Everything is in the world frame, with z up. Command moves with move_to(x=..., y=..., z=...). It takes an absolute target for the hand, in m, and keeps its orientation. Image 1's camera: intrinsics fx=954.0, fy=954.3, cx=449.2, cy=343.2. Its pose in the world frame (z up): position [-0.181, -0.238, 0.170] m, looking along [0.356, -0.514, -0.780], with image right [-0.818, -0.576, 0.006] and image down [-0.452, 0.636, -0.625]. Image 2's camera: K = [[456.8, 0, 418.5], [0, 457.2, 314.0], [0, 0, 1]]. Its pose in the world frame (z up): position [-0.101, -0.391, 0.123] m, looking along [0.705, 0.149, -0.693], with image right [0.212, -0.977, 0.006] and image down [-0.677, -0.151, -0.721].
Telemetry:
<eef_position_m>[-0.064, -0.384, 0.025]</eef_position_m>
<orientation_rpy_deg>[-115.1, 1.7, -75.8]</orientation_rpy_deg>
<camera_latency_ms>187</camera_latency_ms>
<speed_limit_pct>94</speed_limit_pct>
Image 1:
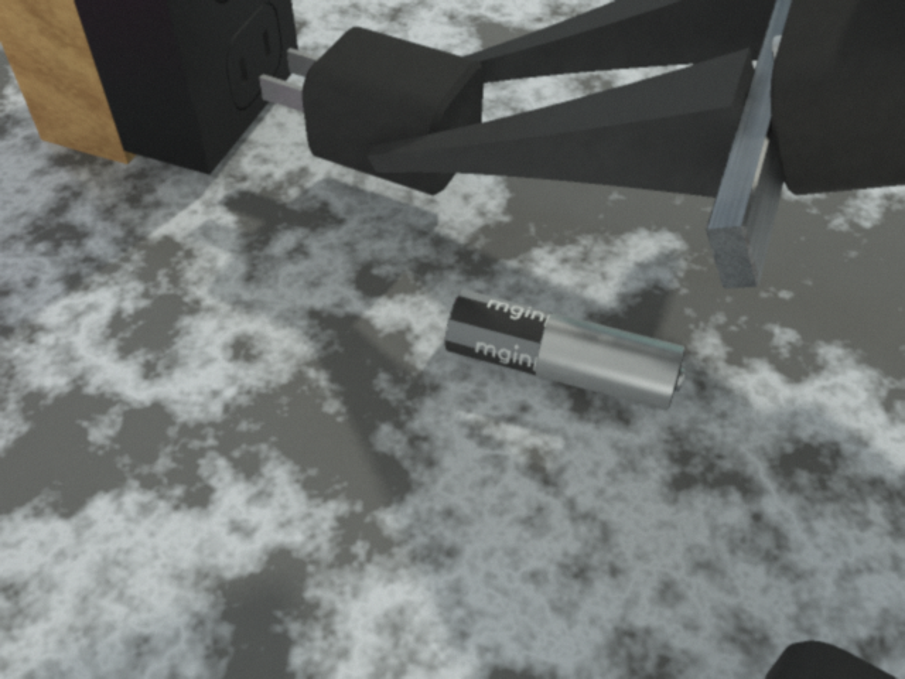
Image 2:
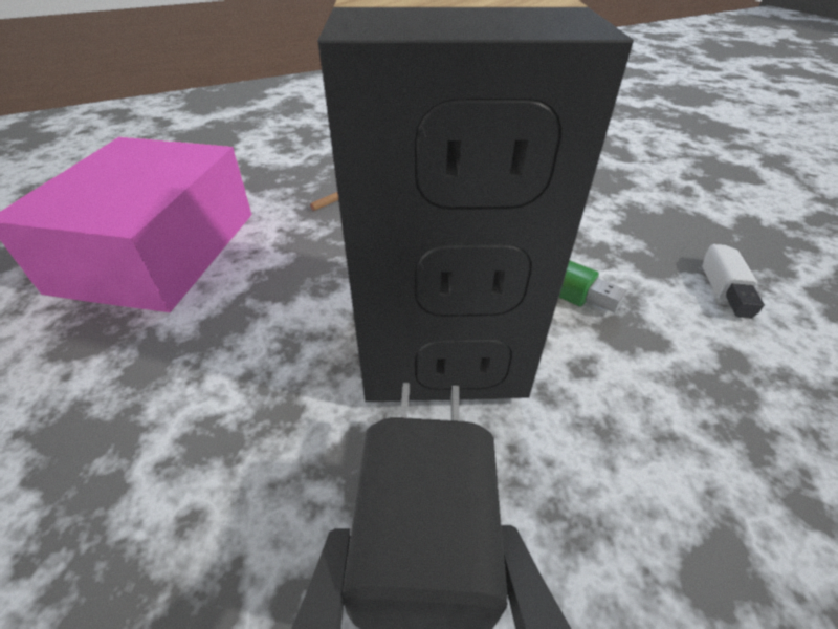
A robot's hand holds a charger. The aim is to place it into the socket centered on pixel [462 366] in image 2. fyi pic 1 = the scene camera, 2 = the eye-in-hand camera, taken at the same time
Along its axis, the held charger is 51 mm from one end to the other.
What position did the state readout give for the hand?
[-0.064, -0.384, 0.025]
